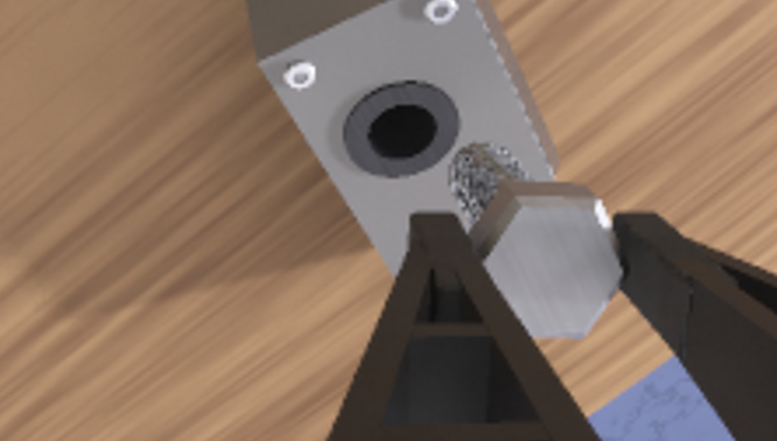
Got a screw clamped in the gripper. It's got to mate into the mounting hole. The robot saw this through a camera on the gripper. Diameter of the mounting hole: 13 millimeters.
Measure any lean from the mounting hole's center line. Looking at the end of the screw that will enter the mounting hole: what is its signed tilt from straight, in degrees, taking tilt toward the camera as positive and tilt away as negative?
-29°

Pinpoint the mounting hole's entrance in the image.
(402, 132)

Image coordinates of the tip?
(481, 173)

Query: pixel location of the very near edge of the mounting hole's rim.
(392, 106)

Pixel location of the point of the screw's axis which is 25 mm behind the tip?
(507, 208)

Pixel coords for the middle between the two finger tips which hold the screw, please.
(534, 246)

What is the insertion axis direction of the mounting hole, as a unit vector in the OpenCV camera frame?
[-0.13, -0.64, 0.76]

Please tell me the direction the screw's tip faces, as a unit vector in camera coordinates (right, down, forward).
[0.00, -0.20, 0.98]

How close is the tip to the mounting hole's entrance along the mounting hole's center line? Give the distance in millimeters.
18 mm

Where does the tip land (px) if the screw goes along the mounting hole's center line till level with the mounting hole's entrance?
(456, 109)

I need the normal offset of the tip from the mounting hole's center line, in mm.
11
